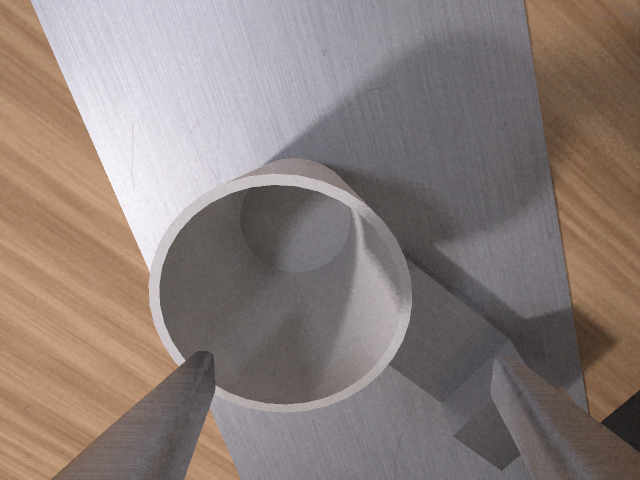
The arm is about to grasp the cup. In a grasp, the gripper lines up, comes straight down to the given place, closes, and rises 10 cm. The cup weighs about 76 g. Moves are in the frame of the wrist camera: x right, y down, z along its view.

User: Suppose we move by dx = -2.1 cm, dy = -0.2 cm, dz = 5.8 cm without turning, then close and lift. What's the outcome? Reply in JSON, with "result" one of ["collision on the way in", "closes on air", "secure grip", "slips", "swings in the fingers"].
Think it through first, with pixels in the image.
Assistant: Open fingertips: (192, 333) and (399, 336)
Their height above the table: 4.9 cm
Way in: clear.
The fingers overlap it by 4.4 cm from their tips.
They meet a corner or a slope.
That's too steep for friction to hold.
Answer: {"result": "slips"}
